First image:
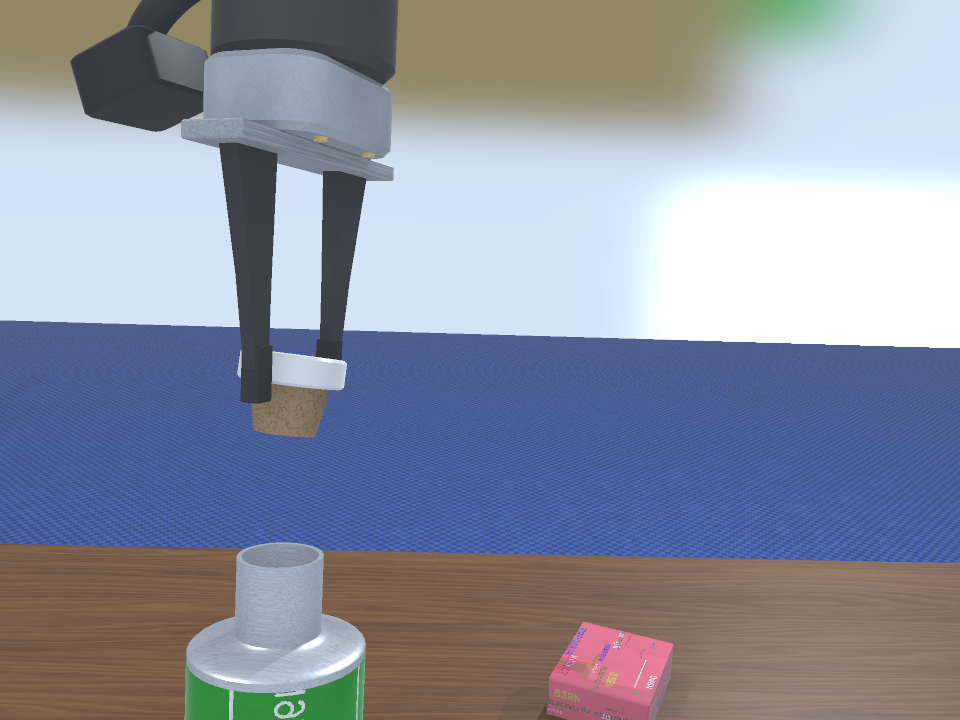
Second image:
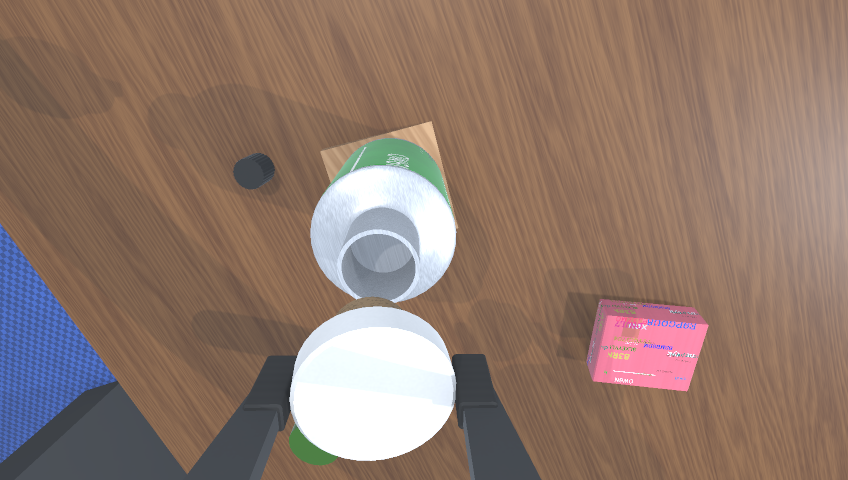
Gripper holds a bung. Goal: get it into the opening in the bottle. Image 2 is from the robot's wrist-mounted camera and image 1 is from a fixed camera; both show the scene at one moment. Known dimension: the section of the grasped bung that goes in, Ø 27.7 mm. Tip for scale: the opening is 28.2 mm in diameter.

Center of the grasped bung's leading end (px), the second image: (370, 331)
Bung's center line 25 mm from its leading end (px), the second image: (374, 389)
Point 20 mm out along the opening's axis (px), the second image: (374, 292)
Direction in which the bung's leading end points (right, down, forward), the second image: [-0.14, -0.38, 0.91]
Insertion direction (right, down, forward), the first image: [-0.05, 0.99, 0.09]
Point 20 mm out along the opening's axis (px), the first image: (282, 502)
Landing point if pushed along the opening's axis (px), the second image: (380, 267)
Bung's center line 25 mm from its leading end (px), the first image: (293, 365)
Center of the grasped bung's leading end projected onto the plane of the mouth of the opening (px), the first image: (280, 554)
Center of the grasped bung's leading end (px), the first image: (284, 432)
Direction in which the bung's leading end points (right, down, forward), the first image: [-0.13, 0.99, -0.01]
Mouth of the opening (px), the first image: (280, 555)
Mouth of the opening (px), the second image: (378, 268)
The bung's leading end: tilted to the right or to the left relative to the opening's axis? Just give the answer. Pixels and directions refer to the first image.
Left
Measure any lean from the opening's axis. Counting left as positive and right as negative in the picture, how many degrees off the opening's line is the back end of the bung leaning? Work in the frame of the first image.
-6°
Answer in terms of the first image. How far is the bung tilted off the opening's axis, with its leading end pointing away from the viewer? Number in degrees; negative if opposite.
-4
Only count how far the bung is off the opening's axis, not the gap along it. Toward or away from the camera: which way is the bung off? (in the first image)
Away from the camera
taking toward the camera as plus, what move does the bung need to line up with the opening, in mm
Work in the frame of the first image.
+0.9 mm
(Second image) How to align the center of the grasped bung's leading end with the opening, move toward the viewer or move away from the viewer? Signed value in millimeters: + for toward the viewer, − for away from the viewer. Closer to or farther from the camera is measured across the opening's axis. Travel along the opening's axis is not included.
-0.6
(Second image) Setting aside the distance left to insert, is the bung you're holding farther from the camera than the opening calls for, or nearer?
Nearer
